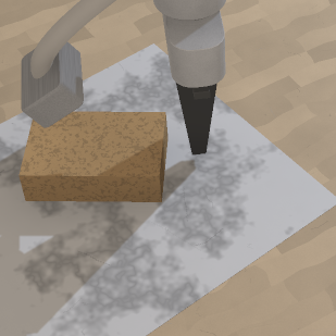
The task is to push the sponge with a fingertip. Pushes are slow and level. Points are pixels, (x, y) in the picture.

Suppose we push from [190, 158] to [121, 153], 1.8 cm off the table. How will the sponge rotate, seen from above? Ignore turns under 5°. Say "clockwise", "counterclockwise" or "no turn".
no turn
